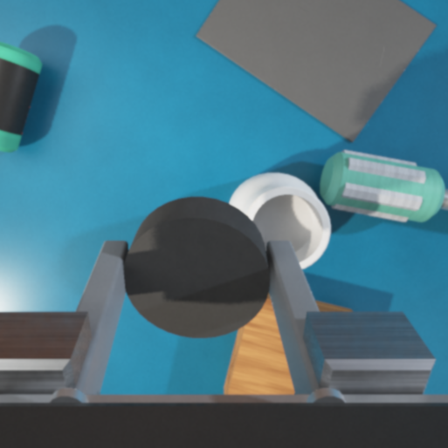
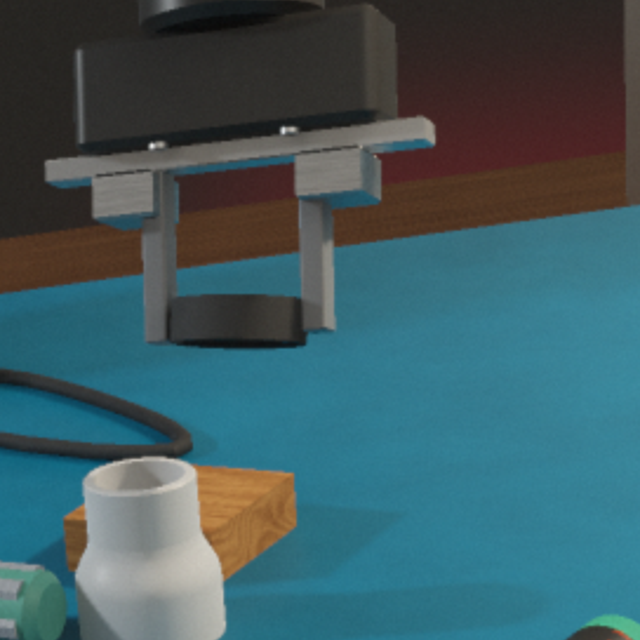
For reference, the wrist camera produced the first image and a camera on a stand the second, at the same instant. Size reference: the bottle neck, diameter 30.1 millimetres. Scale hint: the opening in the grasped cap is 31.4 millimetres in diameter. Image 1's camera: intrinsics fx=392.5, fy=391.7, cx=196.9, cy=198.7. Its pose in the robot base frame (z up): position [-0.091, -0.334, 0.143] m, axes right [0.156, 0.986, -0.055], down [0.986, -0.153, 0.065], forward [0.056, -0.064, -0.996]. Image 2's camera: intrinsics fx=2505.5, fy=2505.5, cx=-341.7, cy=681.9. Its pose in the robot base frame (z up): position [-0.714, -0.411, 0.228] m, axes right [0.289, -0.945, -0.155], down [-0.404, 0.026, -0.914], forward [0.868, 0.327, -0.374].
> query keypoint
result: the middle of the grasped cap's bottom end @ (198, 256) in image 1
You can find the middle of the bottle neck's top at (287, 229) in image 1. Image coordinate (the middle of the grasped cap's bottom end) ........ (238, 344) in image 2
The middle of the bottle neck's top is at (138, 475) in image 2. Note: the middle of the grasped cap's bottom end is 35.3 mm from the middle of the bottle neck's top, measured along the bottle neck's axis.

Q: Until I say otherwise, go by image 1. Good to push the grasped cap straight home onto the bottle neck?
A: Not yet. Tilt the grasped cap's rear end 21° up in the image, pivoting on its leading end. Shift the grasped cap 28.9 mm right and 2.1 mm up in the image. Then push it straight on.
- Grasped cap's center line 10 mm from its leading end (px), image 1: (196, 279)
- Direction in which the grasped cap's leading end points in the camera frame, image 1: [0.07, -0.42, 0.90]
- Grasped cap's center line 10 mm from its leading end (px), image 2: (239, 305)
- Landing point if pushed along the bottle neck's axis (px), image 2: (247, 472)
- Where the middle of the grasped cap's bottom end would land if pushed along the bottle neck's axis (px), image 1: (204, 235)
